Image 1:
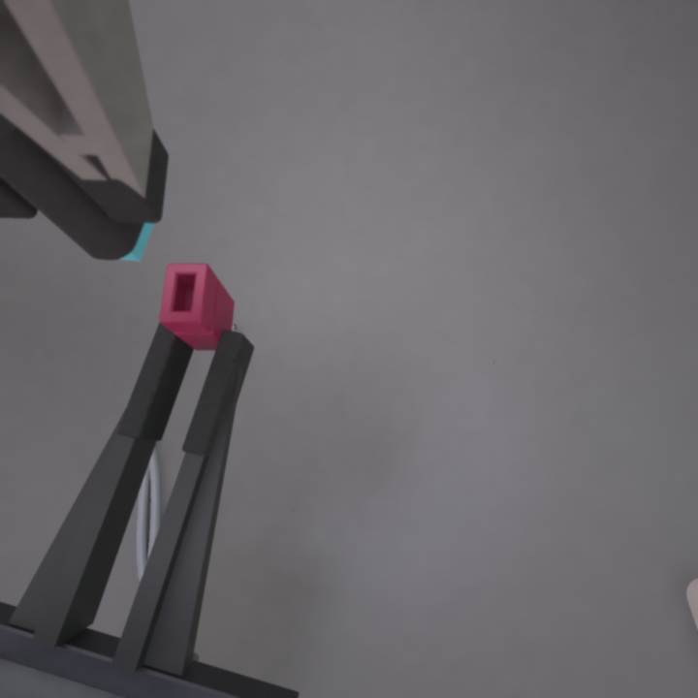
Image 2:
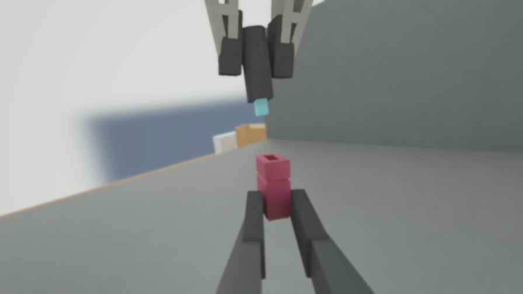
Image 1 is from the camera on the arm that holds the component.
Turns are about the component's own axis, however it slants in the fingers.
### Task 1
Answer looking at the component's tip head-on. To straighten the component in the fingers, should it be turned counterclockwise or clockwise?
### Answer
clockwise
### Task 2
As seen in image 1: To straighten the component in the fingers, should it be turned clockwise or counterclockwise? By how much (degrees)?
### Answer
8 degrees counterclockwise
